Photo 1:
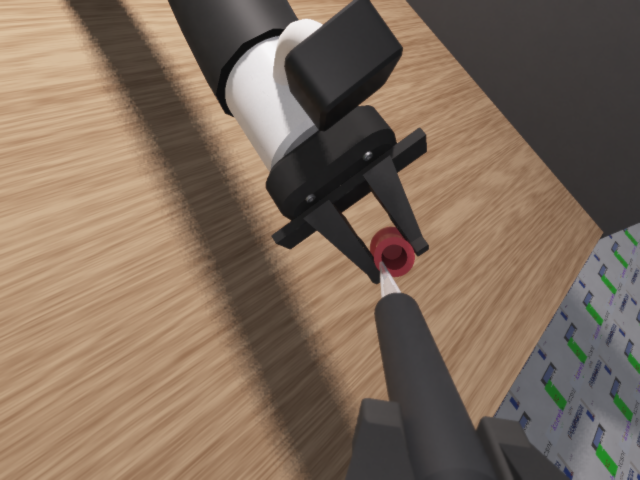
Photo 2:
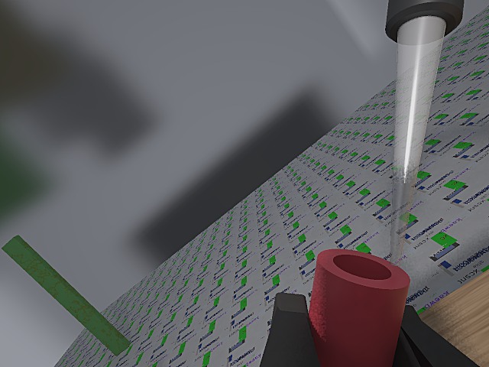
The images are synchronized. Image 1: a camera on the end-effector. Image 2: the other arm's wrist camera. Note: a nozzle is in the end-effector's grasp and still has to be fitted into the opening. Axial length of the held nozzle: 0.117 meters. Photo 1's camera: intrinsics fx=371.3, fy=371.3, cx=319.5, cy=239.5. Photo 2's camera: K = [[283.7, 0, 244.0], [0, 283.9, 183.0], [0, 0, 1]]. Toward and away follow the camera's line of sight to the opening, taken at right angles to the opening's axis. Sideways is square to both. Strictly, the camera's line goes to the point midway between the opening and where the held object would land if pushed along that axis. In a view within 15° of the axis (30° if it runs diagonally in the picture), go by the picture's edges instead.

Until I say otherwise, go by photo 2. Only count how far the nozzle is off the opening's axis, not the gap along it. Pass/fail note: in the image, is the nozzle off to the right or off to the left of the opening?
Off to the right
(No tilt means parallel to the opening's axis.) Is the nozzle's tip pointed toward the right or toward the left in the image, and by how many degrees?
Toward the right, 3.9°
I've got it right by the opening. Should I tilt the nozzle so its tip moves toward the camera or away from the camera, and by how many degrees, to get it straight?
Tip away from the camera, 12.4°
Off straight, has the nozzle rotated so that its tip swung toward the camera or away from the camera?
Toward the camera
